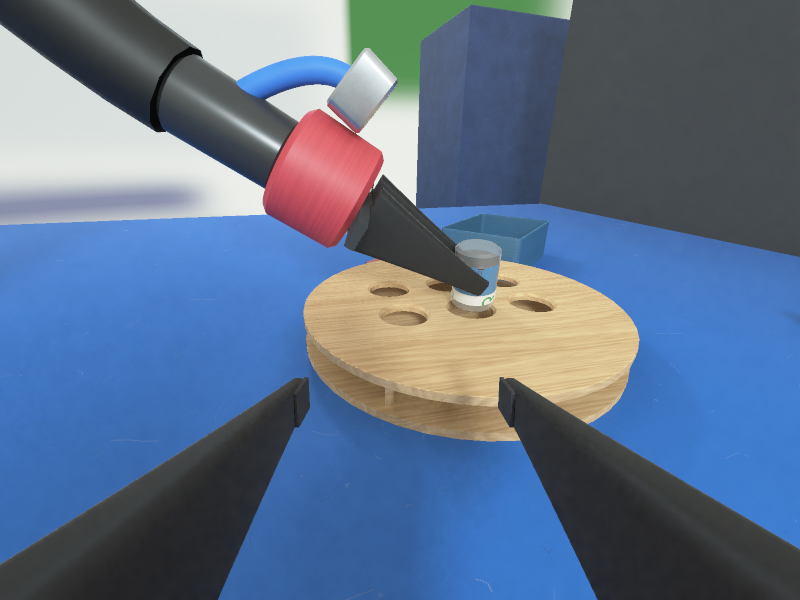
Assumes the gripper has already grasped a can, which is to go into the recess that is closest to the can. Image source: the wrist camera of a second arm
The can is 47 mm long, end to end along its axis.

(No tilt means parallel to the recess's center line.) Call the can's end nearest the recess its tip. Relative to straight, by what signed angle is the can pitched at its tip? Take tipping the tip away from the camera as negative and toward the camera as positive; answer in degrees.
-8°
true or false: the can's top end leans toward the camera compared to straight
true
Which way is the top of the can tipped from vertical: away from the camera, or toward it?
toward
